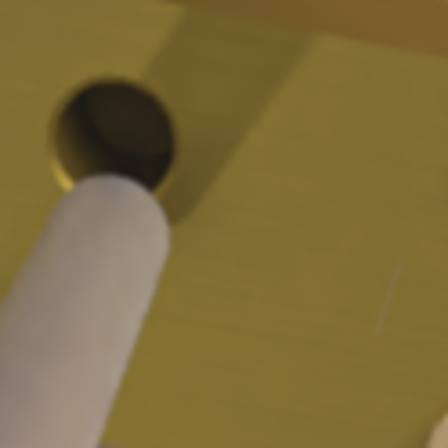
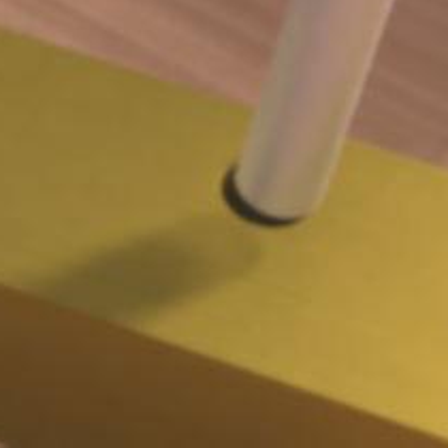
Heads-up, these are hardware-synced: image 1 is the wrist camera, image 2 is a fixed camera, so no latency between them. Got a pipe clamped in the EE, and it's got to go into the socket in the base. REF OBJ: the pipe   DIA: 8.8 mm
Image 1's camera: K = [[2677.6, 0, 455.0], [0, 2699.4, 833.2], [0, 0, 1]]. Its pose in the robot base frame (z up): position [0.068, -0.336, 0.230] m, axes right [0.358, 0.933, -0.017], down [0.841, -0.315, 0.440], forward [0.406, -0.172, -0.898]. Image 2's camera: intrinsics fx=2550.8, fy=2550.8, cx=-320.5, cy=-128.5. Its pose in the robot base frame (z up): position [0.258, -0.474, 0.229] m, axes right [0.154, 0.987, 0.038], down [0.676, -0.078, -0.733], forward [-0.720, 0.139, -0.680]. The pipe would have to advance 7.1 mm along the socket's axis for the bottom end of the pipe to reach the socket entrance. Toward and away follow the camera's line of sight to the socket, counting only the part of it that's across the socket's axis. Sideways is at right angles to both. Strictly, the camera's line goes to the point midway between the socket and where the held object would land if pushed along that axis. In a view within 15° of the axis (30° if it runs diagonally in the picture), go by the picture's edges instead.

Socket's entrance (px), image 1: [113, 144]
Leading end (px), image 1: [109, 236]
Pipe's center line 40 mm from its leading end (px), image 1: [33, 401]
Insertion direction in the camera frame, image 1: [0.02, -0.44, 0.90]
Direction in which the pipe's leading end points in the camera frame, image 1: [0.00, -0.45, 0.90]
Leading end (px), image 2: [279, 183]
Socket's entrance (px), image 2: [265, 190]
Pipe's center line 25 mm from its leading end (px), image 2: [336, 14]
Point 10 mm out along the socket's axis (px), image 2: [284, 126]
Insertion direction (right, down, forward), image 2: [-0.04, 0.73, 0.68]
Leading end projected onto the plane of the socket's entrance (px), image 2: [265, 228]
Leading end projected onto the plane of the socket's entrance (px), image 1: [121, 213]
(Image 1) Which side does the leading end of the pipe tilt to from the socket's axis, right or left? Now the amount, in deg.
Left, 1.1 degrees
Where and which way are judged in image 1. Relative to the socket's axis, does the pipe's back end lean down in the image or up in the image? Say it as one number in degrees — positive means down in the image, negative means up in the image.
0.4
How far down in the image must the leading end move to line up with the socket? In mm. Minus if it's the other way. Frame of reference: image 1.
-5.2
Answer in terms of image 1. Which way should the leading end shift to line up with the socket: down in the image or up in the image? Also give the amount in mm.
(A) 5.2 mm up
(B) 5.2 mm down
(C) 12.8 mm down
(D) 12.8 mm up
A
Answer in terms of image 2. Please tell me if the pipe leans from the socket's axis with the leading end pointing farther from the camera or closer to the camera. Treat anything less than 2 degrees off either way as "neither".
neither
